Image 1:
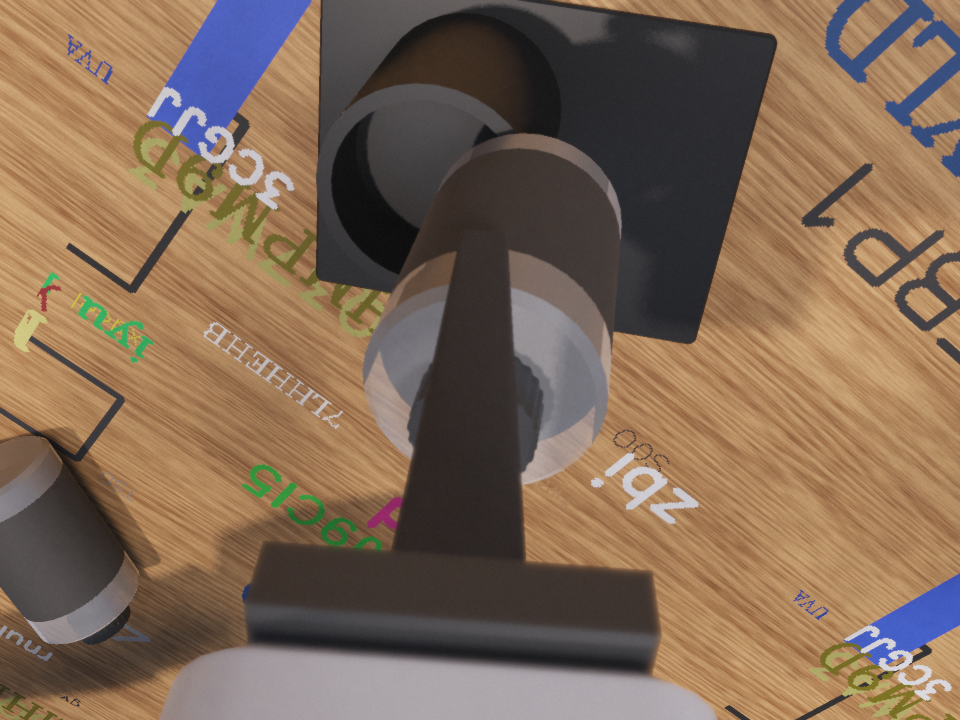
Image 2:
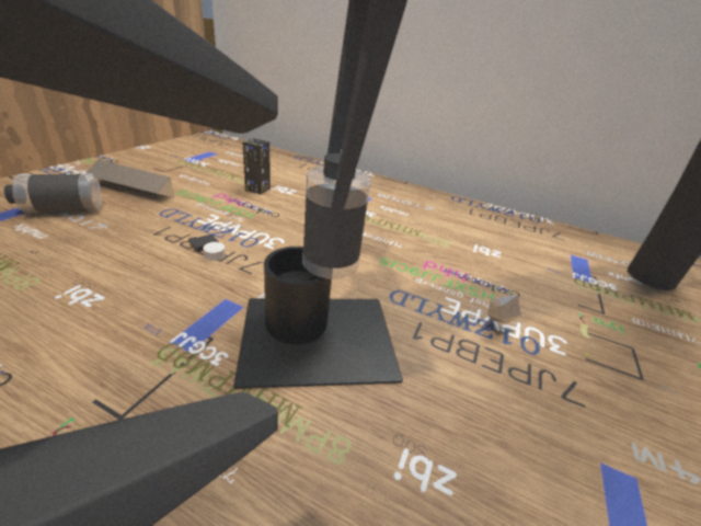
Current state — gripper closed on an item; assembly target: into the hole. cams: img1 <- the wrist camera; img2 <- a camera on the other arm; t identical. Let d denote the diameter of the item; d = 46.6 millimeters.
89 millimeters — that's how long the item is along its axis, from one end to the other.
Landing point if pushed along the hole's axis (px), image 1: (528, 217)
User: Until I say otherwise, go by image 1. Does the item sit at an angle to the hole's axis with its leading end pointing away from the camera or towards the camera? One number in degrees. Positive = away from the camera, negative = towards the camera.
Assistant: 0
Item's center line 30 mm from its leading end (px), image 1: (512, 277)
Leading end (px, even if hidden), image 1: (527, 220)
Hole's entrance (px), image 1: (426, 195)
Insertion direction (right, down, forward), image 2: [-0.11, 0.83, 0.55]
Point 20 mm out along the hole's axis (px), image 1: (409, 230)
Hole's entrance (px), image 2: (298, 263)
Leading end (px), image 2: (330, 263)
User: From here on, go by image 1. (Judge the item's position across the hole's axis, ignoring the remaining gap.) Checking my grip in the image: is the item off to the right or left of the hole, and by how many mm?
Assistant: Right, 25.9 mm
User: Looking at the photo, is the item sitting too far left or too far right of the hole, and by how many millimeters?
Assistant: Too far right, 25.9 mm
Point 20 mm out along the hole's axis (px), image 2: (299, 242)
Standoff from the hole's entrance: 1.3 mm
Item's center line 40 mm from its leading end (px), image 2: (334, 221)
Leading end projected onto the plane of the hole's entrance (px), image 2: (330, 265)
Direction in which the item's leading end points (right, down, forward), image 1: [0.15, -0.54, 0.83]
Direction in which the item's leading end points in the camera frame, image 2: [-0.11, 0.83, 0.55]
